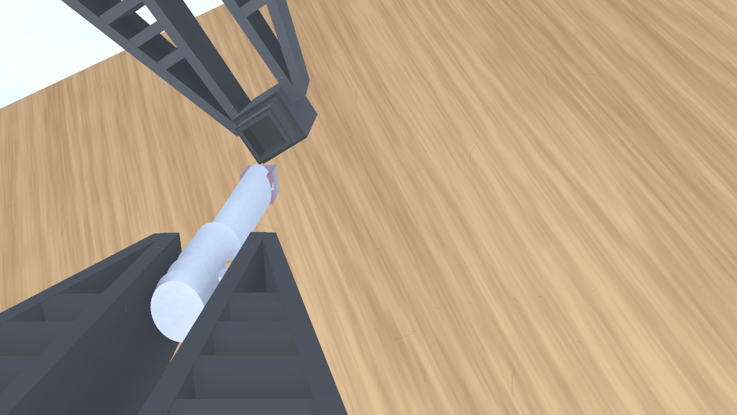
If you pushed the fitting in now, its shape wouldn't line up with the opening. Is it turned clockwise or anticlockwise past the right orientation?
It's turned clockwise past it.

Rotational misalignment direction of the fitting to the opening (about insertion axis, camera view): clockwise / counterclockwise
clockwise

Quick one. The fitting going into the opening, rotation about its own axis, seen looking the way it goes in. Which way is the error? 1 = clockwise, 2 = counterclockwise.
1

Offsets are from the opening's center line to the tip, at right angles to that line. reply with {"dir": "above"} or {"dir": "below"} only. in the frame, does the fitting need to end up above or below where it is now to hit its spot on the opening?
{"dir": "above"}

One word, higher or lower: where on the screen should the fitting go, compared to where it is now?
higher

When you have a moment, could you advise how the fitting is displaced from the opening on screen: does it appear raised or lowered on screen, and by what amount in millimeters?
Lowered, 9 mm
